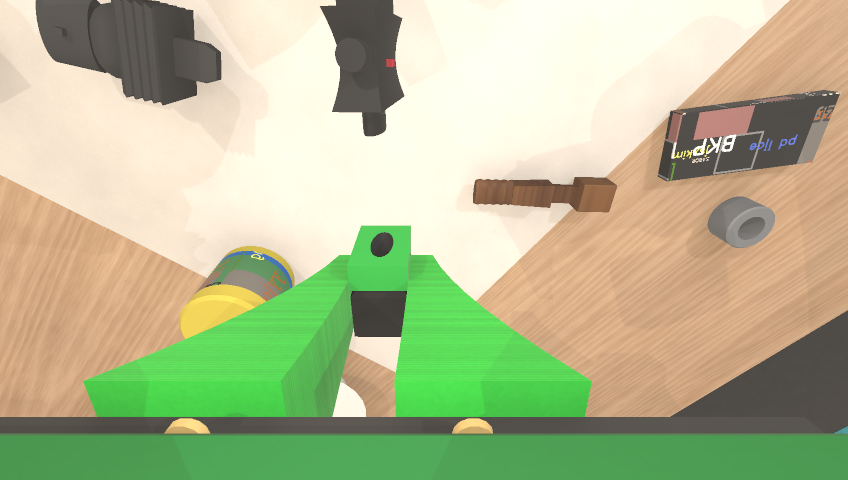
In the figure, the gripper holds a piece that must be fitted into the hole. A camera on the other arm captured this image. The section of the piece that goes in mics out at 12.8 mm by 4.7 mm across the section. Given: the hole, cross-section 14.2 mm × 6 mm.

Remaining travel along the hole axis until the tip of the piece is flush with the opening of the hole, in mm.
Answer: 29 mm

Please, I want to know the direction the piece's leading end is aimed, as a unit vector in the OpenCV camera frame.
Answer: [0.01, 0.89, 0.45]

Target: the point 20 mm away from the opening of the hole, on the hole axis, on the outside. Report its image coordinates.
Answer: (377, 171)

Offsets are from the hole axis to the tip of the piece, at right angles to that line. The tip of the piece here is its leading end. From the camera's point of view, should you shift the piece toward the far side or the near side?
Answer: The near side

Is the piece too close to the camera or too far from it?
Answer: Too far

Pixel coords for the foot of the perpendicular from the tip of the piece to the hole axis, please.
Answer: (375, 132)

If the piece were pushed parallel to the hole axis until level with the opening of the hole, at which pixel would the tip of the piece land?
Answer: (381, 240)

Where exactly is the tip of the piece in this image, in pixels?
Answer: (375, 131)

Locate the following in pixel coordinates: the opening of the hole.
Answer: (382, 243)

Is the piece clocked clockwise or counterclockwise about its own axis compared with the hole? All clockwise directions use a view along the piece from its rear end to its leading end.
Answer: Clockwise

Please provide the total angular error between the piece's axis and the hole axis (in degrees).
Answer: 0.6 degrees
